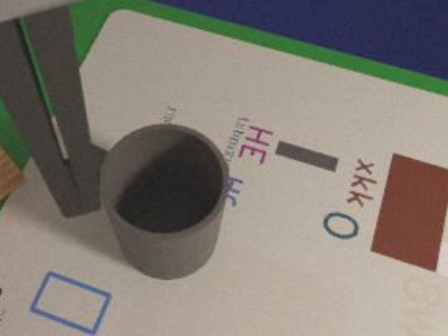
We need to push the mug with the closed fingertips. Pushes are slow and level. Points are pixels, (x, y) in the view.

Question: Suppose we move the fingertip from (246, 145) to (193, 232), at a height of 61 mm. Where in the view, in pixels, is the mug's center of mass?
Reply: (158, 207)

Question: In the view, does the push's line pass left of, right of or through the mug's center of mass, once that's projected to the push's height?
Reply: Right of it

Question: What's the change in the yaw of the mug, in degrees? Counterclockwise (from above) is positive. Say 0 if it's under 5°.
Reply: -44
